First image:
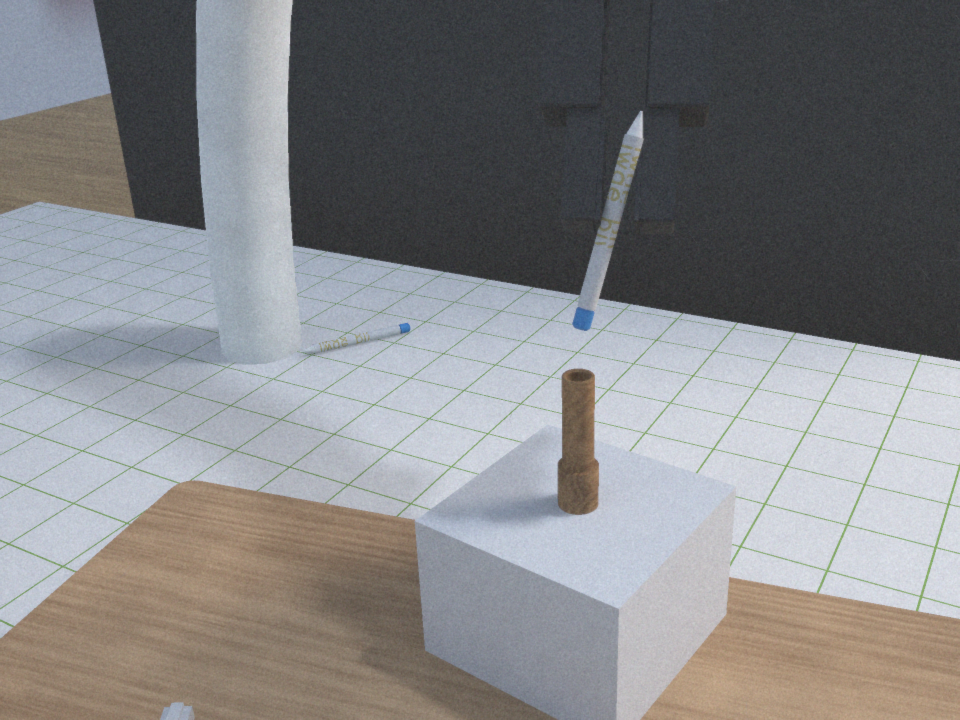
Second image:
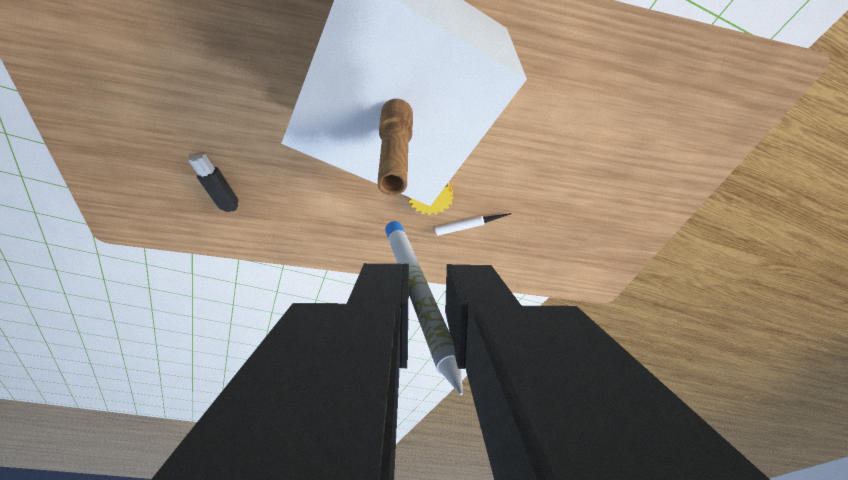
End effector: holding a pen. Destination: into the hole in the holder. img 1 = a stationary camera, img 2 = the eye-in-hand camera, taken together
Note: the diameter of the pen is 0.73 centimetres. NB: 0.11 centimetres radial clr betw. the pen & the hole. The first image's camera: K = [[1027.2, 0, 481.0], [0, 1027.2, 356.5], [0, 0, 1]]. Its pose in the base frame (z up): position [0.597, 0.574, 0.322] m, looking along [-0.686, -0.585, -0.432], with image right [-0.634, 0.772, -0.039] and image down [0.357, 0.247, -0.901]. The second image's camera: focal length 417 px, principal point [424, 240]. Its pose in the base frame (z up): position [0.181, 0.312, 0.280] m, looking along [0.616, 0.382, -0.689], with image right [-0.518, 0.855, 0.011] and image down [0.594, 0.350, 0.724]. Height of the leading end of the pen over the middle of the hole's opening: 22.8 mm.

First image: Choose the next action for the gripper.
Swing the pen's rear end 15° to the left and 14° nearer to the camera, pivoting on its leading end. Move the pen 0.8 mm to the left and 4.7 mm further from the camera. Then guide it straight in.
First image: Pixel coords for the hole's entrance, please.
[578, 375]
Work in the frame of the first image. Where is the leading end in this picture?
[580, 328]
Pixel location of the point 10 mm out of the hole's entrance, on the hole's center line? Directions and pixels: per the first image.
[578, 353]
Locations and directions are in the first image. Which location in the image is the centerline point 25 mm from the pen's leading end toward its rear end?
[597, 267]
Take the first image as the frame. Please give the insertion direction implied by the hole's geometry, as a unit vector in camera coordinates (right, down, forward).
[0.04, 0.90, 0.43]
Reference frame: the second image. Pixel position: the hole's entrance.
[392, 184]
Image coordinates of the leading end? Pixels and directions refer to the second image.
[393, 227]
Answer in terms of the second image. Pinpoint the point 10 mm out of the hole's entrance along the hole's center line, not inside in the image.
[391, 199]
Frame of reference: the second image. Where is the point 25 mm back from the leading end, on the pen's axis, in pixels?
[406, 260]
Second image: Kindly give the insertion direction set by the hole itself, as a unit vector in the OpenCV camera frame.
[-0.01, -0.72, 0.69]
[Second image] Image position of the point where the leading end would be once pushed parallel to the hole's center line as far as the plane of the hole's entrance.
[395, 192]
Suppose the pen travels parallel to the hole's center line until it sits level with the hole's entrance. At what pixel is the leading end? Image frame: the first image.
[580, 380]
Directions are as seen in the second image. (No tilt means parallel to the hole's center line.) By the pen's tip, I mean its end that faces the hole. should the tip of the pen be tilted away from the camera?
no
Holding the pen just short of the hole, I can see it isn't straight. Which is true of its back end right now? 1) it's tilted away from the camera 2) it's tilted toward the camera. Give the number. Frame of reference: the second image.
2
